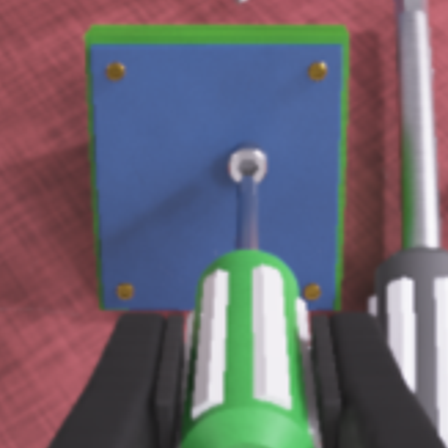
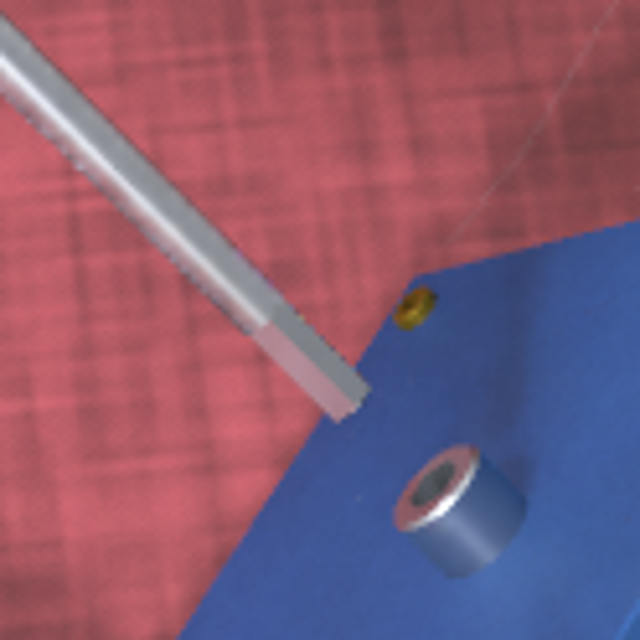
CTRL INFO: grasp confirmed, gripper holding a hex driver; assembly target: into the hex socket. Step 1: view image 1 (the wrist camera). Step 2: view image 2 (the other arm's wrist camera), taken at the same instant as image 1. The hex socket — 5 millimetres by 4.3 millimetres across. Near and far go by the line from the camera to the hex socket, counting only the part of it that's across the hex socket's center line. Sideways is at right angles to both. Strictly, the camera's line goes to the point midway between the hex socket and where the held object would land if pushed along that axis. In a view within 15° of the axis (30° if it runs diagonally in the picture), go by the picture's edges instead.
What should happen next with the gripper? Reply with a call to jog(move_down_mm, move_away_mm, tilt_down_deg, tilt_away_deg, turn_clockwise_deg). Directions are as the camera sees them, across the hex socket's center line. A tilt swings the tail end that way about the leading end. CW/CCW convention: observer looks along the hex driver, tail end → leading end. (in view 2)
jog(0.0, -0.2, 0, 0, 0)
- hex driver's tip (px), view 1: [247, 183]
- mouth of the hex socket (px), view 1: [247, 168]
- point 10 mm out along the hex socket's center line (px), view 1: [247, 184]
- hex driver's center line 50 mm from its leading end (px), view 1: [247, 291]
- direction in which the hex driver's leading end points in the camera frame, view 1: [0.00, -0.28, 0.96]
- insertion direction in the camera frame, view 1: [0.00, -0.28, 0.96]
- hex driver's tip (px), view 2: [352, 403]
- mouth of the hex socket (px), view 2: [433, 484]
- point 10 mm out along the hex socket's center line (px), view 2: [345, 397]
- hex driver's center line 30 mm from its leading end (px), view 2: [76, 127]
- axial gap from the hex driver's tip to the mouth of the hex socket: 9 mm
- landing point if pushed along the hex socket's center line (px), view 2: [432, 483]
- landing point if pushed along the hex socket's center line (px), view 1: [247, 168]
